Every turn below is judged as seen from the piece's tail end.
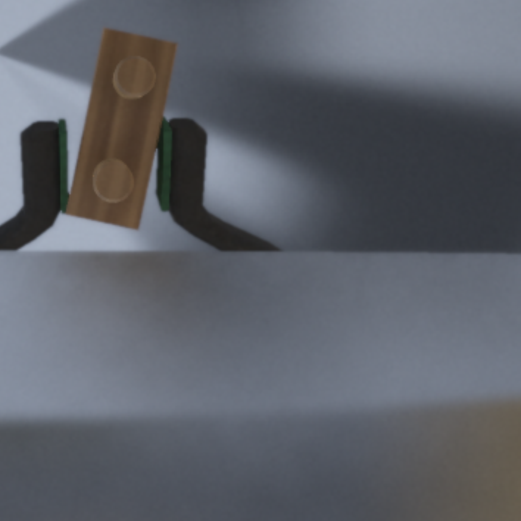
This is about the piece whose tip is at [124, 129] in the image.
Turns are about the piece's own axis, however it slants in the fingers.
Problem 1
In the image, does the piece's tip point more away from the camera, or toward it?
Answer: toward

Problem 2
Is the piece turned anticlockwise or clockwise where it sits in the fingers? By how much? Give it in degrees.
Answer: anticlockwise, 13.4°

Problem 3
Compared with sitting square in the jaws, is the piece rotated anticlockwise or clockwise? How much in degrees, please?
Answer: anticlockwise, 13.4°
